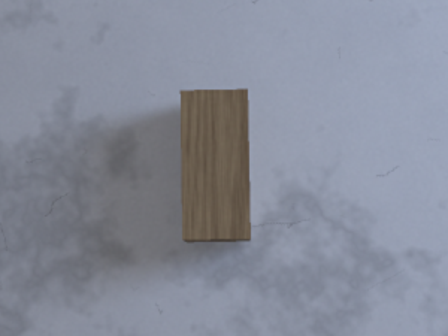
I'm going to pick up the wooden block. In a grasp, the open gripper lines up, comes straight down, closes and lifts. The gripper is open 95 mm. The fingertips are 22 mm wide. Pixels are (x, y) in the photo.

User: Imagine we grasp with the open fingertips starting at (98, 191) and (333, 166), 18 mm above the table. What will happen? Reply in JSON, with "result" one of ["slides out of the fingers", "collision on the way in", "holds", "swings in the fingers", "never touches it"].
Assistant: {"result": "holds"}
